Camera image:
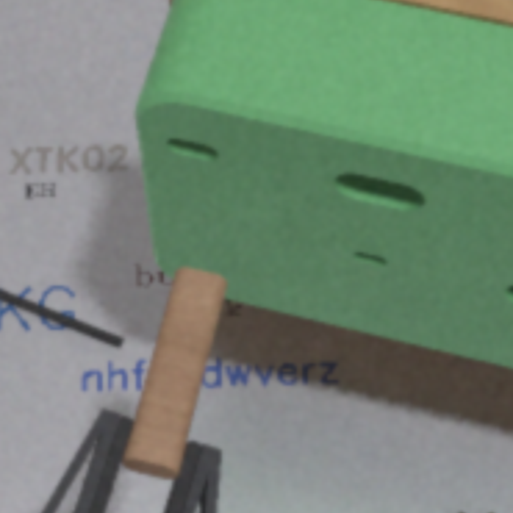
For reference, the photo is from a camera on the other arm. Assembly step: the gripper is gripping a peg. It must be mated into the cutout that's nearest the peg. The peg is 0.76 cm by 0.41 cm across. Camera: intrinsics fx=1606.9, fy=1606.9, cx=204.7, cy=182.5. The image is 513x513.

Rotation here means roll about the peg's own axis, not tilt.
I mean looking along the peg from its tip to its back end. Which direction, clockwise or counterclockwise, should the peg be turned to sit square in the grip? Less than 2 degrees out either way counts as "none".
counterclockwise
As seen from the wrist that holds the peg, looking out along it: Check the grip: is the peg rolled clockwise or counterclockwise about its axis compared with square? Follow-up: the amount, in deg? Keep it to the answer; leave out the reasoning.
10.9 degrees counterclockwise
